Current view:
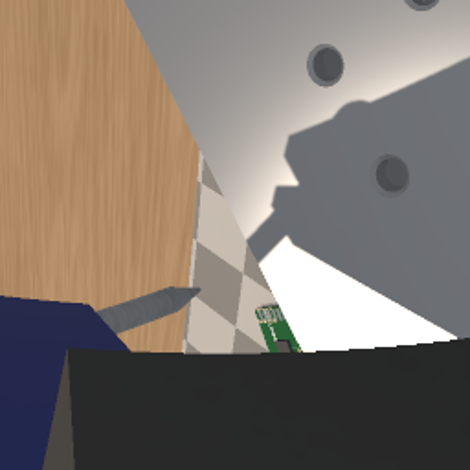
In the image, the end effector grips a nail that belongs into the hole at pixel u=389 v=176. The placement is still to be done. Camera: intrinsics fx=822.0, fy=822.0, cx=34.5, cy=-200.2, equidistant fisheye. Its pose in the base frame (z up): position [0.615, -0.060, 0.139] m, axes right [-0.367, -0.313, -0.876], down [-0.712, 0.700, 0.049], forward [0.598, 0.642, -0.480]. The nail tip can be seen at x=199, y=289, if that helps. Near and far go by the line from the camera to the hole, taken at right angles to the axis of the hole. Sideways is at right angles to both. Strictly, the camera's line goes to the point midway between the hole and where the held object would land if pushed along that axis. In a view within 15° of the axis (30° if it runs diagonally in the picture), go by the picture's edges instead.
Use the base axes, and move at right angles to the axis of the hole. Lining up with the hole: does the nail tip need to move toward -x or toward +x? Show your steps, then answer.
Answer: Move toward the bottom of the picture ≈ -2.7 mm, along [-1.00, 0.04, 0.01]
Move away from the viewer ≈ -36.6 mm, along [0.04, 0.97, 0.25]
x: -2.7 × -1.0 + -36.6 × 0.04 = 1.2 mm
So: +x
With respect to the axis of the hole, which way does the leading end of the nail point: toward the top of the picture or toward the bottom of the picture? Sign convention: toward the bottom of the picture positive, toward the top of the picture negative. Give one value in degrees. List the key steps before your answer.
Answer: Leading end at x=199, y=289
20 mm back along its center line: x=110, y=321
If it were straight, that would be at x=110, y=326
The difference has a component of 5.0 px toward the top of the picture
At about 6.49 px/mm, that's 5.0 / 6.49 = 0.8 mm
Its back end leans asin(0.8 / 20) = 2° that way, so its leading end points toward the bottom of the picture
So: +2
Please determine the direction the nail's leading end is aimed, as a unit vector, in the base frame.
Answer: [-0.04, 0.26, -0.96]
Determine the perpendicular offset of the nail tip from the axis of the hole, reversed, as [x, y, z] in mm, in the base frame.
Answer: [1.2, -35.6, -9.0]
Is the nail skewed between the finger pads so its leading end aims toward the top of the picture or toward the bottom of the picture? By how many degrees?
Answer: down, 4°
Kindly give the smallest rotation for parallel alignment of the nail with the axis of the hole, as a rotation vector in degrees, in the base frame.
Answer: [-1, -2, -1]
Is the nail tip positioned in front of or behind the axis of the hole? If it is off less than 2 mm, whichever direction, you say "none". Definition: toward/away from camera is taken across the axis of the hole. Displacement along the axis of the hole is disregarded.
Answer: behind
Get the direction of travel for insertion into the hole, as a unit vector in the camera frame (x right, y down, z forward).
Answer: [0.77, 0.13, 0.62]
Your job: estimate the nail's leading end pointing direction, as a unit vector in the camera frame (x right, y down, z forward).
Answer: [0.78, 0.16, 0.61]
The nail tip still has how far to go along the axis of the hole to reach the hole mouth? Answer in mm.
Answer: 6.4 mm
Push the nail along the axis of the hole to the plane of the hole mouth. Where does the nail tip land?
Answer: x=224, y=278
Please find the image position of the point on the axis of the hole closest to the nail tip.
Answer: x=368, y=187
